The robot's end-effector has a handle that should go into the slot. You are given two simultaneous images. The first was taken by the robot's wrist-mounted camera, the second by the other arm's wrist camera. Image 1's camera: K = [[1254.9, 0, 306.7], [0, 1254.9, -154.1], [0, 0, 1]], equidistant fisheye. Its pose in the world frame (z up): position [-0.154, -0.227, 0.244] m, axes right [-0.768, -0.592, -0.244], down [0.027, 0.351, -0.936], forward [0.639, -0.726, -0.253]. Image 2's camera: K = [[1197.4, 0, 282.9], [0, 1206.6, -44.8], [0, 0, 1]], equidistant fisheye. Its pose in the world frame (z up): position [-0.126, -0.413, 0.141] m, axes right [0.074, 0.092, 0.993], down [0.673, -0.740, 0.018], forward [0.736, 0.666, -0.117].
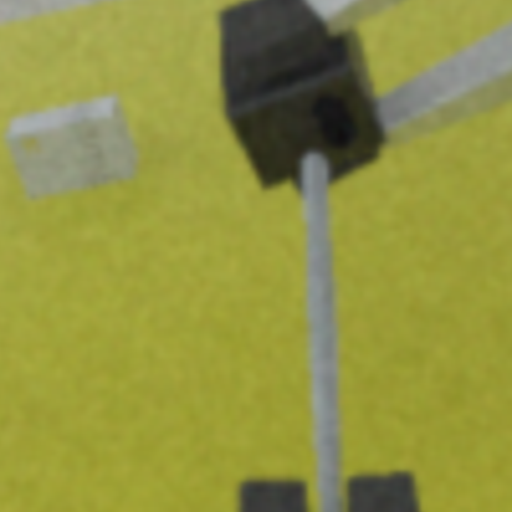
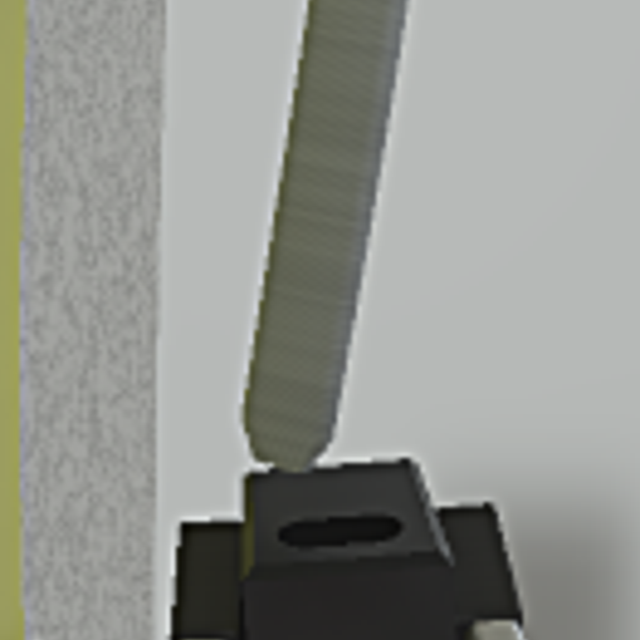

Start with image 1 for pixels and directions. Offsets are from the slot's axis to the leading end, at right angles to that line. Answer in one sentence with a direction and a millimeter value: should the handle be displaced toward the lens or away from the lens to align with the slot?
It should be displaced 6.9 mm toward the lens.
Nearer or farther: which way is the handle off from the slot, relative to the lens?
Farther
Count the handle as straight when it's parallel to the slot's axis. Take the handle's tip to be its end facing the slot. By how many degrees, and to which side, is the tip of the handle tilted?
2° to the right
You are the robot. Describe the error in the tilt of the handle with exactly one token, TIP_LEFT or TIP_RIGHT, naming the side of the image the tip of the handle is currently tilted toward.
TIP_RIGHT
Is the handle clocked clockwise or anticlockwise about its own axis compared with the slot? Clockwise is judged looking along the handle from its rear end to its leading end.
Clockwise
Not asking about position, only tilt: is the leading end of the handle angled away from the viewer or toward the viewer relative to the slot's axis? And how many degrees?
Away, 12°
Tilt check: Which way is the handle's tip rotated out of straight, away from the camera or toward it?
The tip is rotated 12° away from the camera.
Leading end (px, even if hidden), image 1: (315, 170)
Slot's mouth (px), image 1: (335, 121)
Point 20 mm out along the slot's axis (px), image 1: (346, 180)
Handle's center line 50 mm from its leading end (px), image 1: (321, 291)
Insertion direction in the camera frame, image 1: [-0.08, -0.32, 0.94]
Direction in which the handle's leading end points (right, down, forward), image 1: [-0.01, -0.12, 0.99]
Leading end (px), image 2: (280, 464)
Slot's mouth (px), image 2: (340, 531)
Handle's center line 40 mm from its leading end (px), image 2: (344, 85)
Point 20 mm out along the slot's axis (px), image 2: (330, 343)
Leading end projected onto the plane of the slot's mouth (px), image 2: (283, 507)
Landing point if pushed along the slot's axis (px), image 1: (313, 156)
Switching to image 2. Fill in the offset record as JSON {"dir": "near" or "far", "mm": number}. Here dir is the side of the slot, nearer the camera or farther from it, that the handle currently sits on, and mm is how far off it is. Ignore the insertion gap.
{"dir": "far", "mm": 6.6}
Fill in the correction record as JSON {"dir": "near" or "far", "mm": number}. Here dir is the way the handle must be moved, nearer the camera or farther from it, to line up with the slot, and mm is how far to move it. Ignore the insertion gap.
{"dir": "near", "mm": 6.6}
